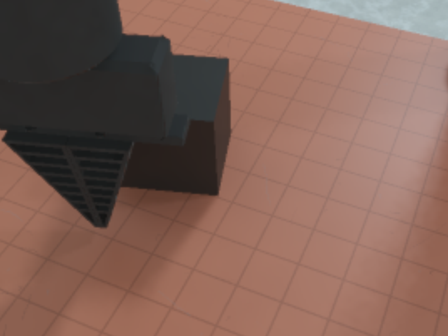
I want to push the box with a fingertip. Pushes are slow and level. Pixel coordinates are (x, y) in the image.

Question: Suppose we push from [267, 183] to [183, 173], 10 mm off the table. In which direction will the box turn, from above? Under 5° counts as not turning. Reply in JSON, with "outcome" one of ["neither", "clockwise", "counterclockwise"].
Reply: {"outcome": "clockwise"}
